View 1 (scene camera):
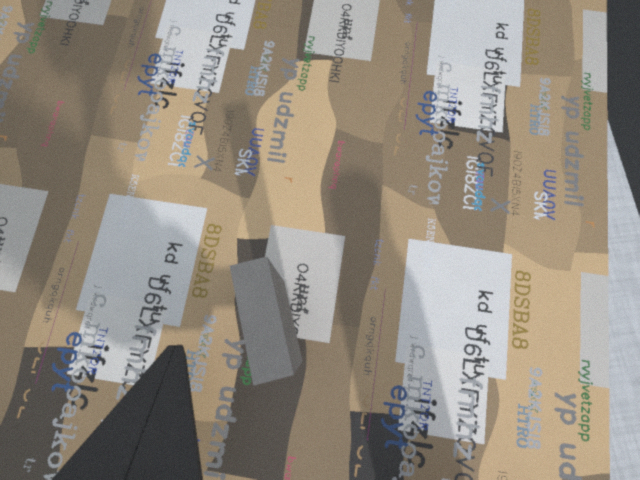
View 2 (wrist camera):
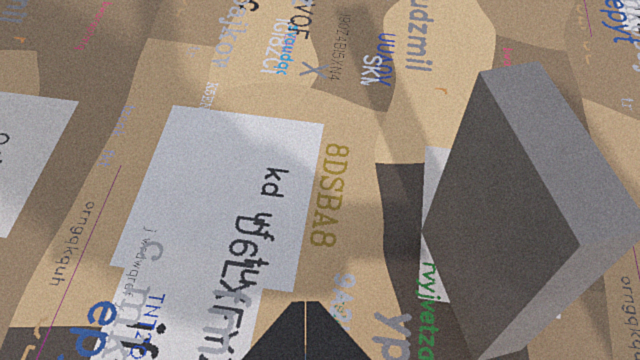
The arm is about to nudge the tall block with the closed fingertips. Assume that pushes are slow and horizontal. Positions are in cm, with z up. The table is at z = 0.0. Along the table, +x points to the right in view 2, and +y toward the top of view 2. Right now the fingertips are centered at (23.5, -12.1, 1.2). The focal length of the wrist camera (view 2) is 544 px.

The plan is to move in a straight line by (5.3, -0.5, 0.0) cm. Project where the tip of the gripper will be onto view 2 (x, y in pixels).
(499, 330)

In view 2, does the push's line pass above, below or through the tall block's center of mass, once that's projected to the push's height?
Below it

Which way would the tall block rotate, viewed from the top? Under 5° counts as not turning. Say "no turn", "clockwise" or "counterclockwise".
counterclockwise
